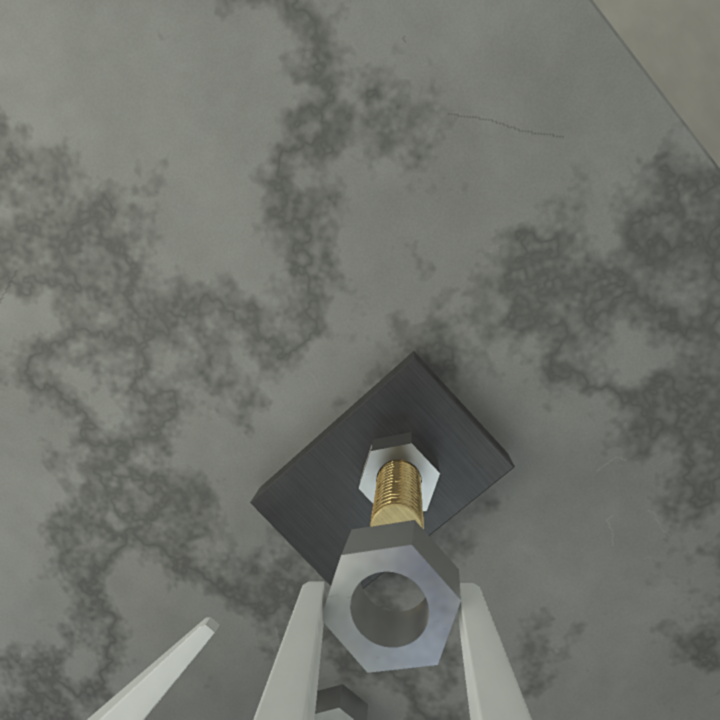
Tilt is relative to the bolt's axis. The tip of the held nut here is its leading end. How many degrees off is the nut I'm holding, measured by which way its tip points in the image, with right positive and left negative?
4°
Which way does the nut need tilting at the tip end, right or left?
Left
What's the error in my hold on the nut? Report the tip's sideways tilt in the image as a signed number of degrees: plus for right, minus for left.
4°
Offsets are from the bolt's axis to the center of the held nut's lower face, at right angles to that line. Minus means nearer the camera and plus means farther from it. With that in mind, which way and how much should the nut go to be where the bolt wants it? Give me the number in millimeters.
+5.7 mm
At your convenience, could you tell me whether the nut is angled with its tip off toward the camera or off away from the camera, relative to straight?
Away
